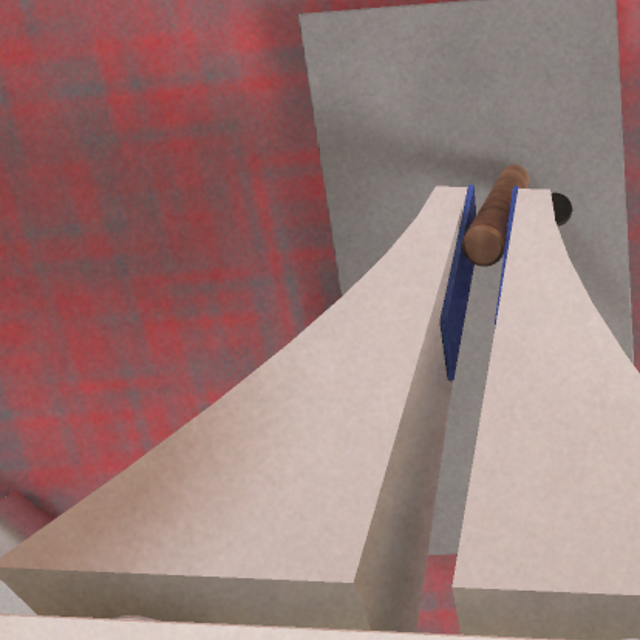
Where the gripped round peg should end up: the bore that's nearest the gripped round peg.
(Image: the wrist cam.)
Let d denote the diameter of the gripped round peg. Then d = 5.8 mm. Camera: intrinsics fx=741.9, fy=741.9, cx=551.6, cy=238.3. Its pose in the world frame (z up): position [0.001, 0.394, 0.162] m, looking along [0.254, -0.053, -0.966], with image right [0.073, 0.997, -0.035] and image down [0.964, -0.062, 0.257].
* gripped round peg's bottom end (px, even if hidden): x=515, y=178
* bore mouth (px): x=555, y=209
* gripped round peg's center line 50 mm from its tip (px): x=484, y=244
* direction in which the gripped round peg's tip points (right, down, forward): [0.03, -0.26, 0.97]
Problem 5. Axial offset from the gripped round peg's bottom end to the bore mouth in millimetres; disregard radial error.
Can't tell exactly when looking along the axis: about 0 to 6 mm. A side view would help.
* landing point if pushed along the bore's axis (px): x=515, y=177
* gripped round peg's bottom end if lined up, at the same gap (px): x=554, y=211
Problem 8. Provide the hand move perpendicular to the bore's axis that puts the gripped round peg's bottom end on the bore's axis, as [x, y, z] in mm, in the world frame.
[7.2, 7.4, 0.0]
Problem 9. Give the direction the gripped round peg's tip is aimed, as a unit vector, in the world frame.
[0.00, 0.00, -1.00]
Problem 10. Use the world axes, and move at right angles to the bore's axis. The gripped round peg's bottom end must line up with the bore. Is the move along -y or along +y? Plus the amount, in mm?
+y, 7 mm
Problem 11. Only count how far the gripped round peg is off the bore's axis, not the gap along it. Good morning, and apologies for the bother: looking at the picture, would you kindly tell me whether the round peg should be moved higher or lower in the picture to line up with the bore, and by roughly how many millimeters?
Lower, by 7 mm
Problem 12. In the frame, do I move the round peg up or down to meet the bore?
down
